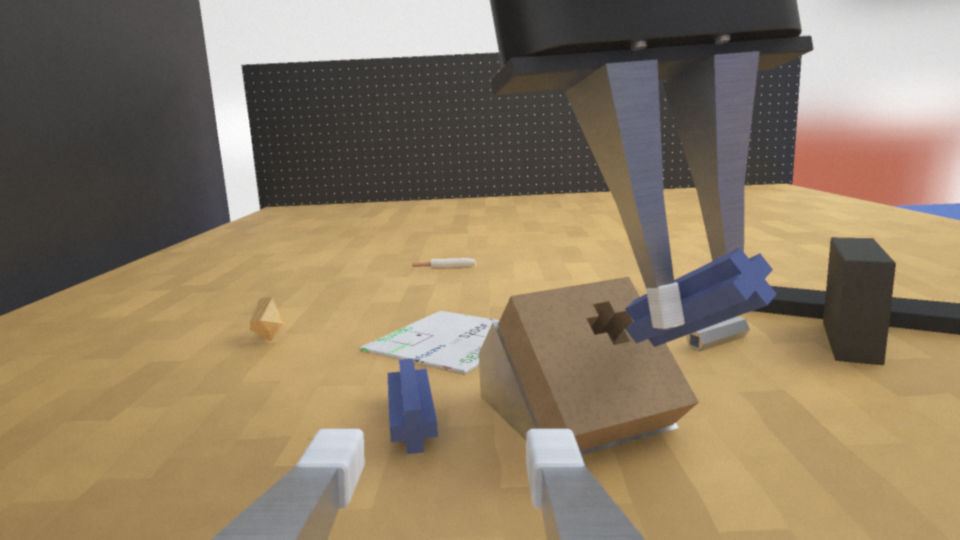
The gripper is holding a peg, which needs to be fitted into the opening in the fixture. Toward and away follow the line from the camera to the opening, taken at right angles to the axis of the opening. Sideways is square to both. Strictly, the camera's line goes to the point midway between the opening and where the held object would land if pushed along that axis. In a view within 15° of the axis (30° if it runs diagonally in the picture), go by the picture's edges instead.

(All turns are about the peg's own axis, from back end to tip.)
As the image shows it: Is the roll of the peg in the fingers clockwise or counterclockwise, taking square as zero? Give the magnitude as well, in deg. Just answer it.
counterclockwise, 25 deg

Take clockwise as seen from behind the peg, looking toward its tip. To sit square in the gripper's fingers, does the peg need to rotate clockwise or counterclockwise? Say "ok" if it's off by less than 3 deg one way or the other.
clockwise
